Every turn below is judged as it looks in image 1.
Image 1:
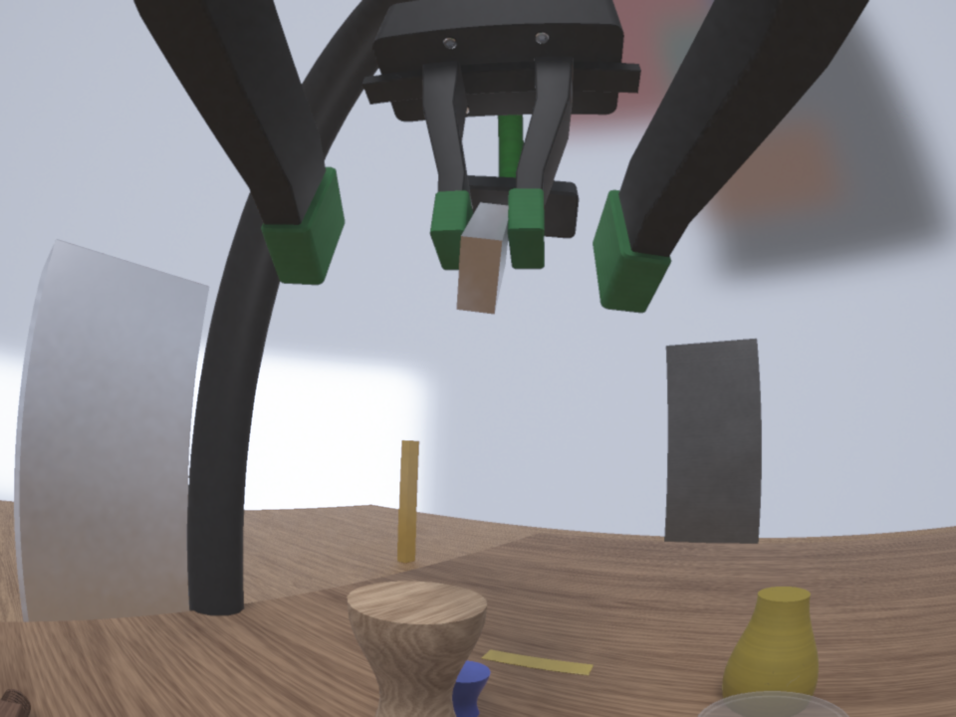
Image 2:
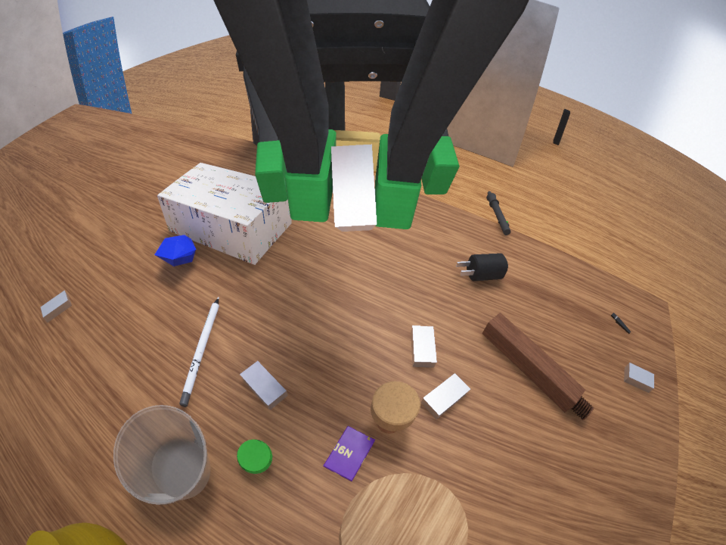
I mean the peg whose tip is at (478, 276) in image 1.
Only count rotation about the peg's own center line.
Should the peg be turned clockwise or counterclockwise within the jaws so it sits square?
counterclockwise
